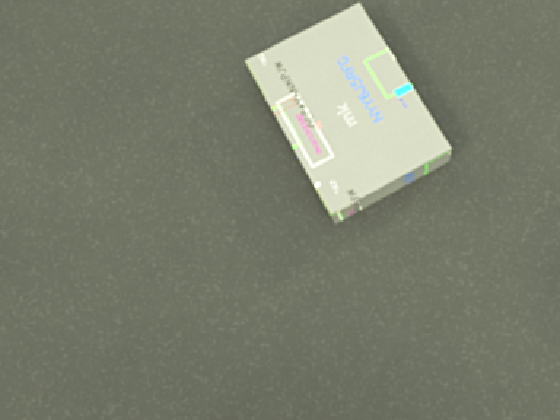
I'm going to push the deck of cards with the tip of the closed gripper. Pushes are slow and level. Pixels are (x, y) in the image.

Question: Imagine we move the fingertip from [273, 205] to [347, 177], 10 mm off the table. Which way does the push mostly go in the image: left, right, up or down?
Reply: right

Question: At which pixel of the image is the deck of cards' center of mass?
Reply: [347, 111]

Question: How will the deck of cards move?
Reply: It slides, and turns counterclockwise by about 20° (seen from above).
